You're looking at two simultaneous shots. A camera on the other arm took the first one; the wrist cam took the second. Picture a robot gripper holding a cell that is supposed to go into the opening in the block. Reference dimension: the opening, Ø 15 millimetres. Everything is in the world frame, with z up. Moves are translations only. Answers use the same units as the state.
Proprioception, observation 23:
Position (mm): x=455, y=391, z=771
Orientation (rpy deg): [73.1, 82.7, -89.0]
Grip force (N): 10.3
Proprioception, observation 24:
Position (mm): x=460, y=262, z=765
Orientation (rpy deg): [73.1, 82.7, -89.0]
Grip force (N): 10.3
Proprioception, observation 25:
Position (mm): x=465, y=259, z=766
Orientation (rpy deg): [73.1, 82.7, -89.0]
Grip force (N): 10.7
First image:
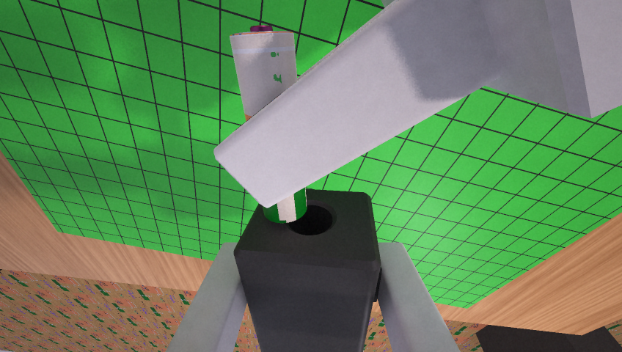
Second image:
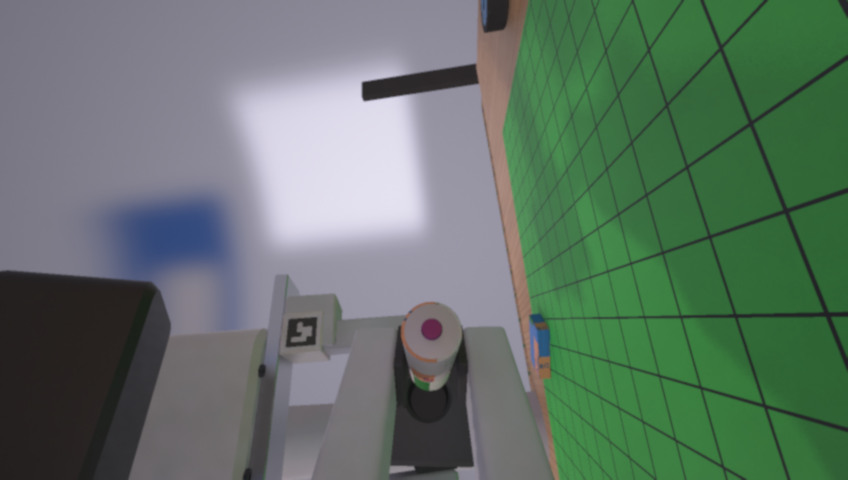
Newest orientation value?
[73.1, 82.7, -89.0]
